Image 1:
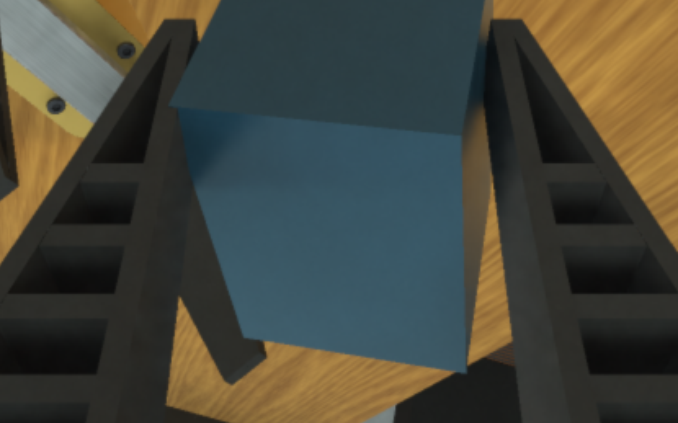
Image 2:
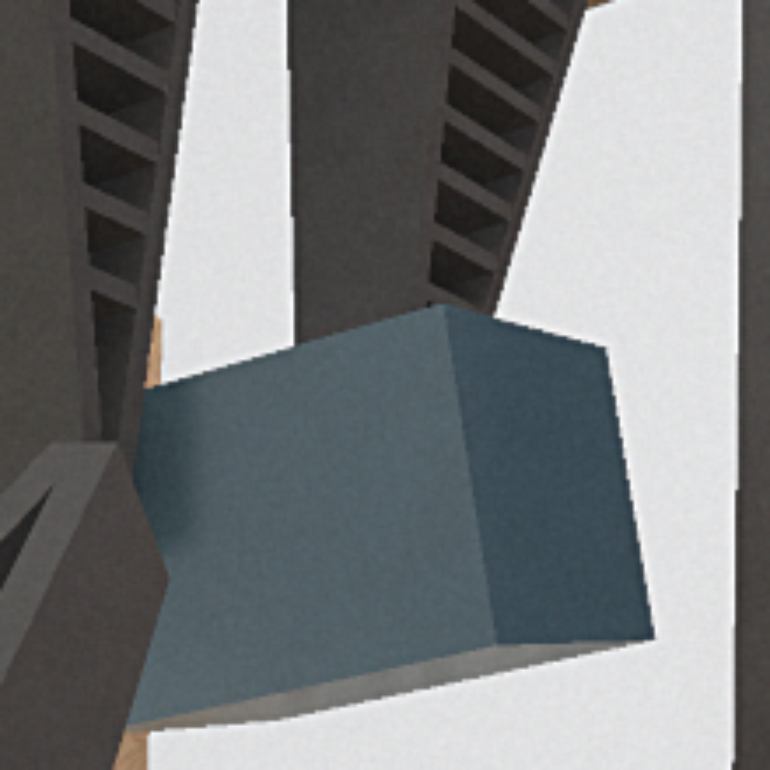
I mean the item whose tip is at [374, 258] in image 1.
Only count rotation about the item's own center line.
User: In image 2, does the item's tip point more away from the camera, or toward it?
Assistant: toward

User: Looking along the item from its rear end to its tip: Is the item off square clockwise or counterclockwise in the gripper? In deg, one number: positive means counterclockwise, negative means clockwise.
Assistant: -13

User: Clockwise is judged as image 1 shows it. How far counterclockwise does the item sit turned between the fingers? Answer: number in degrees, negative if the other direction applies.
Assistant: -13

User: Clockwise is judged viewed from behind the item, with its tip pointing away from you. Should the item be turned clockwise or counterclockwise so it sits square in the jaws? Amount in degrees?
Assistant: 13 degrees counterclockwise
